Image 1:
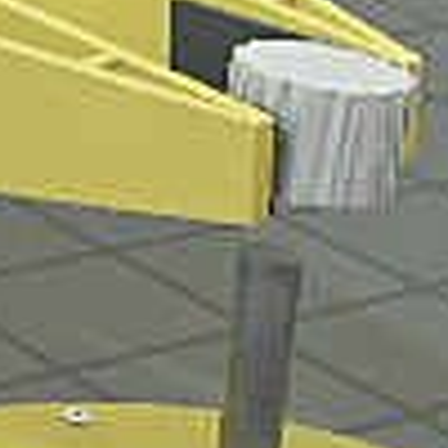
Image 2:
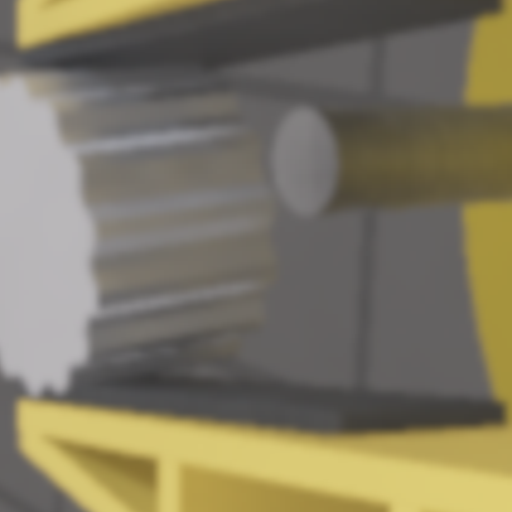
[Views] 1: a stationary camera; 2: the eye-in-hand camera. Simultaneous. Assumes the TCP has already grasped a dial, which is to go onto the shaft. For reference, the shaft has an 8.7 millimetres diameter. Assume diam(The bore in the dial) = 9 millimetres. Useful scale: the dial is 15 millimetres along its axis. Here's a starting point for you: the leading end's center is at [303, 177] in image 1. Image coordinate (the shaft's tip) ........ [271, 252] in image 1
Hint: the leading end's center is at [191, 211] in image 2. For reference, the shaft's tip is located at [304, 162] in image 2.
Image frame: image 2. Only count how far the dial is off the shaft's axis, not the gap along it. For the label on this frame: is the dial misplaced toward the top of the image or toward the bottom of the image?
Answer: Bottom

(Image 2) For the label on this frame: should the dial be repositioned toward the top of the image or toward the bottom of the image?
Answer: Top

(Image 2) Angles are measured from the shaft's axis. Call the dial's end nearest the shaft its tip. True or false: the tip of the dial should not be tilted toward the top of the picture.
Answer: True

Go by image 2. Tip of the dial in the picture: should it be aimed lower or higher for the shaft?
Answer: lower

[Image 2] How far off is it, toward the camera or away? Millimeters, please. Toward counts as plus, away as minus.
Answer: -1.4 mm

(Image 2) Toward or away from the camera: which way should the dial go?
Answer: Toward the camera

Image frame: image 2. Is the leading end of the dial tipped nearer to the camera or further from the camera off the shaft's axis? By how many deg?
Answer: nearer, 2°
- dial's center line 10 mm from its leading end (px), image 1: [317, 103]
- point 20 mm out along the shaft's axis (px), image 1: [287, 107]
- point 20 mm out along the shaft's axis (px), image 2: [87, 172]
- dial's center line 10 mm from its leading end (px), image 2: [79, 228]
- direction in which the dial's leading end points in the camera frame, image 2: [0.85, -0.15, 0.50]
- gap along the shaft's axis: 10.1 mm
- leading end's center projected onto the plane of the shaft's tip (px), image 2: [296, 204]
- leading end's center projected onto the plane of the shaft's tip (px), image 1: [295, 249]
